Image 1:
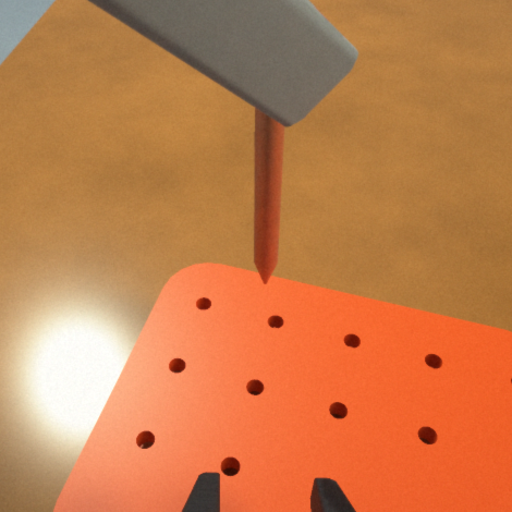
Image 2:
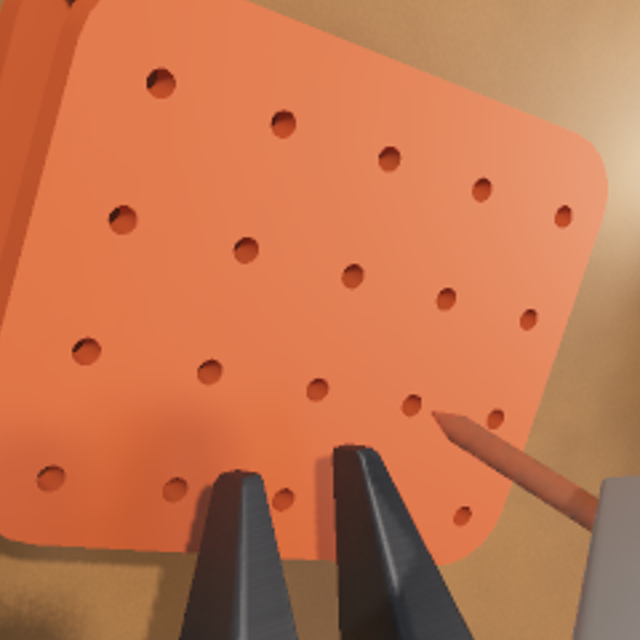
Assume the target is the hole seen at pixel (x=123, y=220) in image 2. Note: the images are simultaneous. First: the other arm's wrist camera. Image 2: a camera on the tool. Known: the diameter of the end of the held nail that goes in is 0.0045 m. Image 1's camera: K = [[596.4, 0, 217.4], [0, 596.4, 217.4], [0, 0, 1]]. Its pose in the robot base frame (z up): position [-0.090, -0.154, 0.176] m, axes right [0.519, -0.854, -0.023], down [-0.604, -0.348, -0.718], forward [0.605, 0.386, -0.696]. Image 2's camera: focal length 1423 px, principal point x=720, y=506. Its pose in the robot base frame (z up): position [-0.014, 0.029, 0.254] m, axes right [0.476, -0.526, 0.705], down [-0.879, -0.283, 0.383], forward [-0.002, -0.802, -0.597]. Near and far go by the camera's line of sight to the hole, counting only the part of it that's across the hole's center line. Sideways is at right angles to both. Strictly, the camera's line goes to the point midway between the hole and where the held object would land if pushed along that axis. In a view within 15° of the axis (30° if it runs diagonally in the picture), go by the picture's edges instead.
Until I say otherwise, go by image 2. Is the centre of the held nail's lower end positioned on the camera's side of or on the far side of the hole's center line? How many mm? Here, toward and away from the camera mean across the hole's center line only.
27.9 mm to the far side
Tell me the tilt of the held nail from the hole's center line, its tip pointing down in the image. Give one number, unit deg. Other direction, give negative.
-1.2
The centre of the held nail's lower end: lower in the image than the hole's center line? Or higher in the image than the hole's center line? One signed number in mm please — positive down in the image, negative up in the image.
1.6
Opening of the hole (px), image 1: x=177, y=365
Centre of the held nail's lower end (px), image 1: x=265, y=283
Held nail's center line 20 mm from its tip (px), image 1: x=267, y=210
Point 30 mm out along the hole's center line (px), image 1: x=168, y=299
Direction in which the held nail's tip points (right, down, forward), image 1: [0.04, 0.71, 0.71]
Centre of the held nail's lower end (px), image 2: x=432, y=412
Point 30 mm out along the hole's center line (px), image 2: x=213, y=272
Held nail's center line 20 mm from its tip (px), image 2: x=510, y=462
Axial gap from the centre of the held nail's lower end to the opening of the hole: 56.5 mm
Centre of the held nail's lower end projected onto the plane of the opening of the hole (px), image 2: x=248, y=304
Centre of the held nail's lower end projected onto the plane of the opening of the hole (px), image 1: x=258, y=421
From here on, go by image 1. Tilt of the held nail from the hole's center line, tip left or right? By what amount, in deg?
0.9° right
